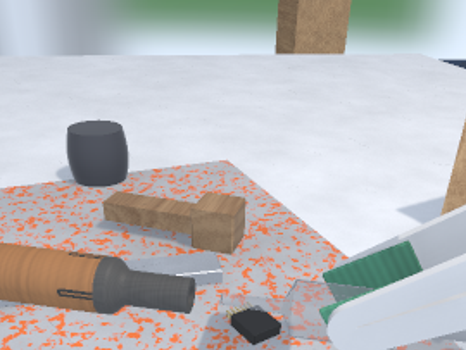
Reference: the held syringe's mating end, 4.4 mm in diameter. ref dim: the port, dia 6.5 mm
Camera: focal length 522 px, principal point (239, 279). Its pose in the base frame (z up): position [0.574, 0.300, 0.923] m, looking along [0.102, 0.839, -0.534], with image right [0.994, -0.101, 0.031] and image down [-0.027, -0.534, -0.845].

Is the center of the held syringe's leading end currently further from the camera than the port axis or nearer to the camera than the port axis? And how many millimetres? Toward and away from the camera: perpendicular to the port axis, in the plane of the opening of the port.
Hard to tell from this view: somewhere between 9 mm nearer and 2 mm further. A closer look or another angle would help.
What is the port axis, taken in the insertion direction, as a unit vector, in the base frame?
[-0.96, 0.27, 0.00]
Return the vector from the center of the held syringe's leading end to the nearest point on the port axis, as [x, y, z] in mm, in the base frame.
[0.0, 0.1, -0.4]
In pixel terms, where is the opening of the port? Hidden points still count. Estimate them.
(191, 295)
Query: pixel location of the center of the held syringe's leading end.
(221, 298)
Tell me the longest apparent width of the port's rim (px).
21 px
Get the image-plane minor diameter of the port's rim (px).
5 px
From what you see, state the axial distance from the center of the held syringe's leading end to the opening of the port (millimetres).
10 mm
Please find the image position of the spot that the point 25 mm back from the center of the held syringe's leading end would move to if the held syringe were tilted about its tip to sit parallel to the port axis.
(302, 309)
